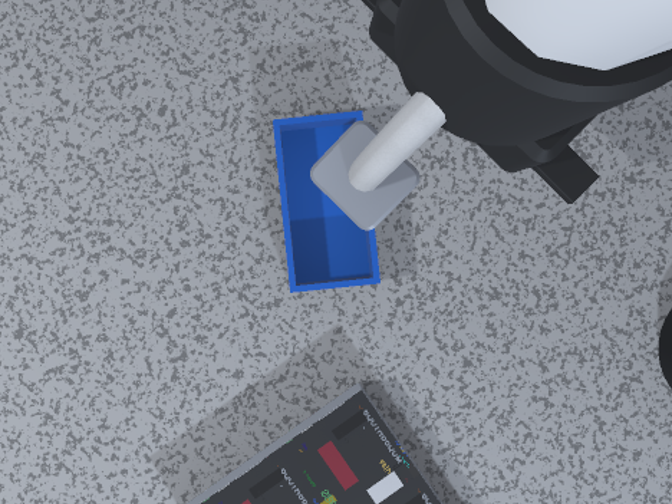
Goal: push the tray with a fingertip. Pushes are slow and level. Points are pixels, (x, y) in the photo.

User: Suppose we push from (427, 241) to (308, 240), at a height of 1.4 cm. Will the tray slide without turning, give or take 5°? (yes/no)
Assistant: no
